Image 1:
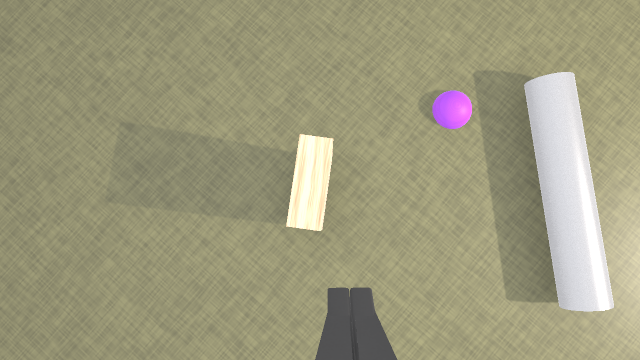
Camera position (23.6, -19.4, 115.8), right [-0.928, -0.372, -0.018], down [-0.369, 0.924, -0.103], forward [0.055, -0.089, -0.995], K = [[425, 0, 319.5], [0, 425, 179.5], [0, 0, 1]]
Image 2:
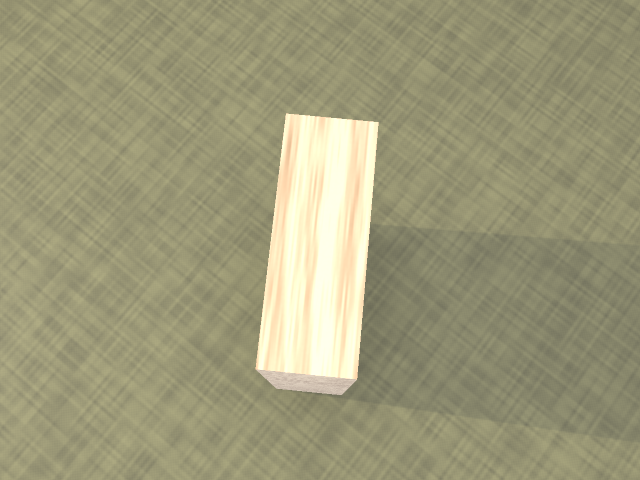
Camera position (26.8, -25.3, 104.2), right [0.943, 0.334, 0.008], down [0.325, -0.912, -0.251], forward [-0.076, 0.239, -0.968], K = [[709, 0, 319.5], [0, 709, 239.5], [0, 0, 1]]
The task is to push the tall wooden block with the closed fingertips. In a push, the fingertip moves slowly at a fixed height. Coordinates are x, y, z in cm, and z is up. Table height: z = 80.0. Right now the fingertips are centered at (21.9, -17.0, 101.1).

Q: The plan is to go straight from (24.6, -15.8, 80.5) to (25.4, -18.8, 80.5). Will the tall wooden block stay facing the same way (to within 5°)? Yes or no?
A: Yes
